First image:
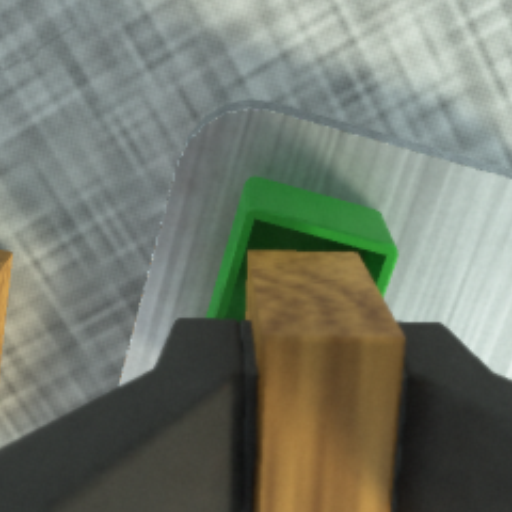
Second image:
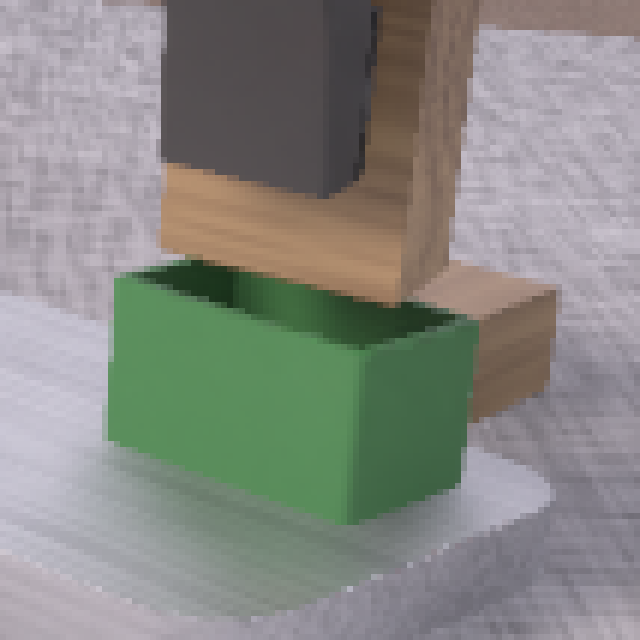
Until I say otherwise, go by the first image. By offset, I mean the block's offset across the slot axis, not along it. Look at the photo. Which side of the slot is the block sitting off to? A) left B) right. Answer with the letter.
B
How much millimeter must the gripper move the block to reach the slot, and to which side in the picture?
1 mm to the left
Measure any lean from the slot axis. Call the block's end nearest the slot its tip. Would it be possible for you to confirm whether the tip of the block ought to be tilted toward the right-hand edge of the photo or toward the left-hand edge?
It ought to be tilted toward the right-hand edge.
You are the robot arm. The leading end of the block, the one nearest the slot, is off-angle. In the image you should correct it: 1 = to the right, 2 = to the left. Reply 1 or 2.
1
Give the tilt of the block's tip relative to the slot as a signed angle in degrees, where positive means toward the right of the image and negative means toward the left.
-3.2°
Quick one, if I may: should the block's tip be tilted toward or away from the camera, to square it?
Toward
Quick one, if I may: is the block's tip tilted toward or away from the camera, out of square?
Away
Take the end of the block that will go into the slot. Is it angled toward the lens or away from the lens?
Away from the lens
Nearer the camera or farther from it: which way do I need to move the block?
Farther from it.
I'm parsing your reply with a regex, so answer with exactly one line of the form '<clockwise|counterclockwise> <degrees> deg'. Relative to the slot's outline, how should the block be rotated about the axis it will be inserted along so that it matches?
clockwise 14.1 deg
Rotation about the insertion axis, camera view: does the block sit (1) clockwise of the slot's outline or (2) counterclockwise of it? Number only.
2
